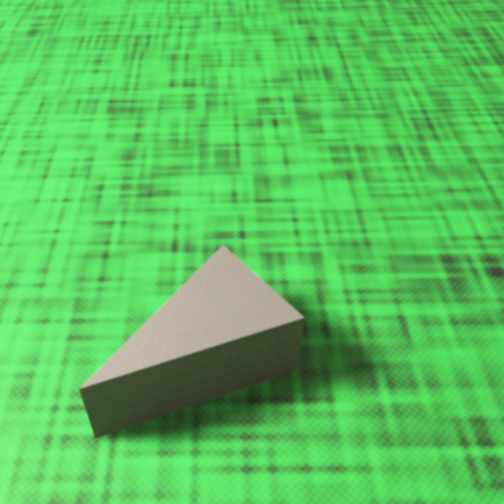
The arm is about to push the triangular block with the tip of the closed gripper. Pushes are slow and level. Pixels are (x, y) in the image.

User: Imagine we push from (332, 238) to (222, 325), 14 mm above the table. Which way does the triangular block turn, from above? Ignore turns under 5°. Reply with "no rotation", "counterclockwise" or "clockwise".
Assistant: no rotation
